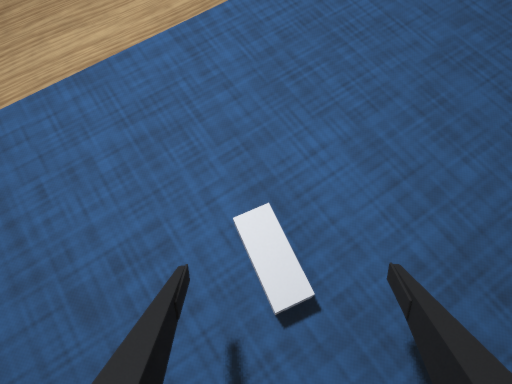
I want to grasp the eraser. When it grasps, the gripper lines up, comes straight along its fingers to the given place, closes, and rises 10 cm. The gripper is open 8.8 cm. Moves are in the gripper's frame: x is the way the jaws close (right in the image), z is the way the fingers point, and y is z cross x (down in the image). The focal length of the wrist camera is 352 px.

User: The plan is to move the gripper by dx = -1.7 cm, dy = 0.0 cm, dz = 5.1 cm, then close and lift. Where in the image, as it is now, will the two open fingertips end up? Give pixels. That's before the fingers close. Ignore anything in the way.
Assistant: (176, 216) and (329, 214)

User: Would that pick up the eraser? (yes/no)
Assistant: no

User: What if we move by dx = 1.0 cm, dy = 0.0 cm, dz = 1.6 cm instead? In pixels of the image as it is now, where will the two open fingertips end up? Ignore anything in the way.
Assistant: (214, 251) and (397, 249)
